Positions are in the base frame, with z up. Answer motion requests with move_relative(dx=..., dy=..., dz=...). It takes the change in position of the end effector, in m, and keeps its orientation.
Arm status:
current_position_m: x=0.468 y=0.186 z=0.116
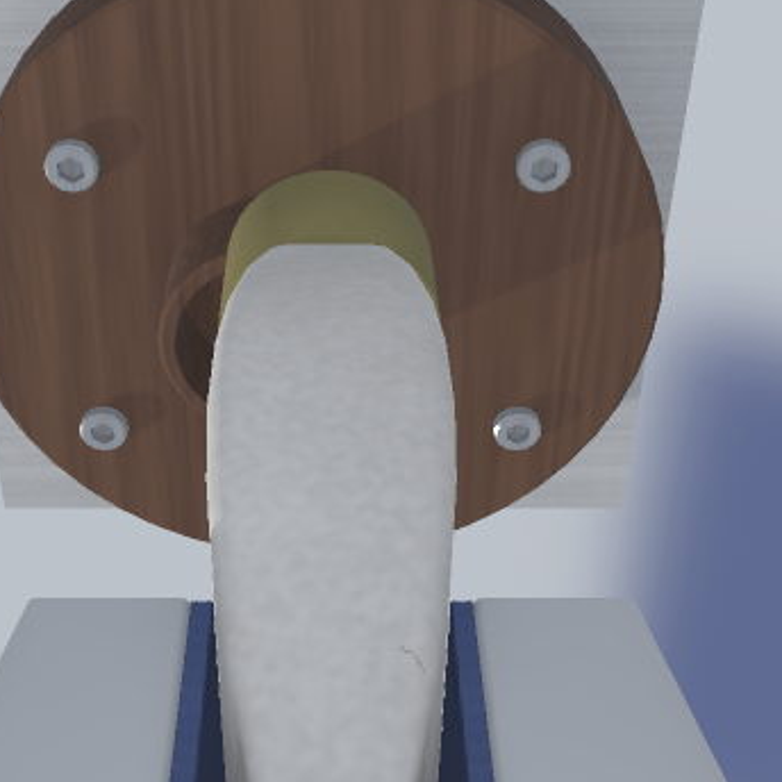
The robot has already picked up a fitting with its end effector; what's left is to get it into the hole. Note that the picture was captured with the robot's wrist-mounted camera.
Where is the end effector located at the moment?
x=0.468 y=0.186 z=0.116
